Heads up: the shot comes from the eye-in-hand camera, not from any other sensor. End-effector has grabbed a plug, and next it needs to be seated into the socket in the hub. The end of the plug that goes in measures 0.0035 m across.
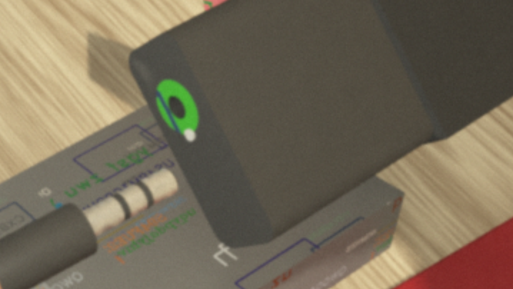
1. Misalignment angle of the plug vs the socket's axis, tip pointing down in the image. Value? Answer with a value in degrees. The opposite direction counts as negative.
1

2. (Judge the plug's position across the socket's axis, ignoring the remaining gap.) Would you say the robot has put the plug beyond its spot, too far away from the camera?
No

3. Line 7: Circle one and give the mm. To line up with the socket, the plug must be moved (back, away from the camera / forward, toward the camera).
Back, away from the camera, 24.3 mm

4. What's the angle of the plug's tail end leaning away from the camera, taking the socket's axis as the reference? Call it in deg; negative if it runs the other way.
4

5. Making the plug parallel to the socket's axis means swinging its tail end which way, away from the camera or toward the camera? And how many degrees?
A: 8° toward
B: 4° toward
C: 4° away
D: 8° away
B
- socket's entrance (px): (176, 107)
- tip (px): (171, 179)
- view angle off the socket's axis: 56°
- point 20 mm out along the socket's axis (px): (77, 161)
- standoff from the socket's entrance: 22.2 mm
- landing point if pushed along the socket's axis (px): (297, 106)
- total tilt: 4°
